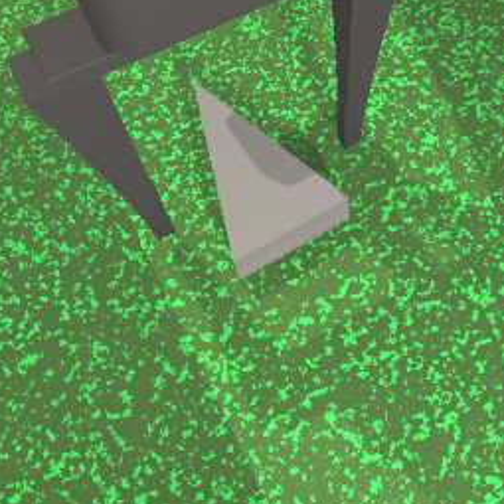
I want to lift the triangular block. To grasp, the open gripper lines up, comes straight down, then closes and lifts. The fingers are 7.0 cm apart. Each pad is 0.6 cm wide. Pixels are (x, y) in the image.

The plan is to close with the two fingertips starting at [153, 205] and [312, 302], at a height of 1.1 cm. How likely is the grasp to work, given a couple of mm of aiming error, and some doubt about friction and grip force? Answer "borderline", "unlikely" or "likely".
borderline
